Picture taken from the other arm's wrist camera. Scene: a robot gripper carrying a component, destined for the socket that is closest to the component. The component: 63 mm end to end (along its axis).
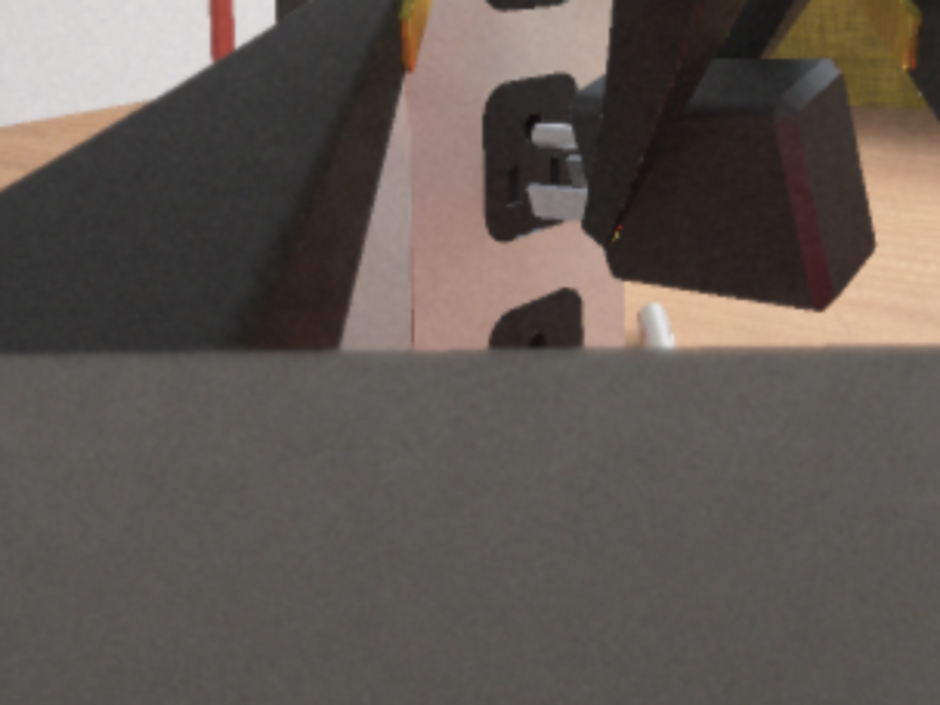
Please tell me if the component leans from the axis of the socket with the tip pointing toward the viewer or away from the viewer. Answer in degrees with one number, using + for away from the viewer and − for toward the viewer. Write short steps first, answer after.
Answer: Tip at (545, 162)
50 mm back along its center line: (765, 179)
If it were straight, that would be at (765, 201)
The difference has a component of 2.6 px toward the viewer
At about 2.88 px/mm, that's 2.6 / 2.88 = 0.9 mm
Its back end leans asin(0.9 / 50) = 1° that way, so its tip points away from the viewer
Answer: 1
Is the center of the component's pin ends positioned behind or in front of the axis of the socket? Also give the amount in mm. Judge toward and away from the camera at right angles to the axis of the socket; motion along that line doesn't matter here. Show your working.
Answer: Tip at (545, 162), socket at (534, 155)
Gap along the axis ≈ 7.5 mm
Pushed straight in, it lands at (517, 157)
Its miss has a component of 16.7 px toward the viewer
Scale that way ≈ 3.19 px/mm
Offset = 16.7 / 3.19 = 5.2 mm
Answer: in front, 5.2 mm
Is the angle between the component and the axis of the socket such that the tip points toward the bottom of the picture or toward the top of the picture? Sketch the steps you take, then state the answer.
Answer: Tip at (545, 162)
50 mm back along its center line: (765, 179)
If it were straight, that would be at (765, 201)
The difference has a component of 22.1 px toward the top of the picture
At about 5.93 px/mm, that's 22.1 / 5.93 = 3.7 mm
Its back end leans asin(3.7 / 50) = 4° that way, so its tip points toward the bottom of the picture
Answer: down
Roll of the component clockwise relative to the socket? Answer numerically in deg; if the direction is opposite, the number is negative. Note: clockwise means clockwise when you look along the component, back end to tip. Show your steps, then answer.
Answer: Across its tip, its midline runs from (535, 124) to (555, 199)
Matched to the socket, that would run from (542, 121) to (548, 202)
So it's rolled about 15° anticlockwise
Answer: -15
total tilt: 4°
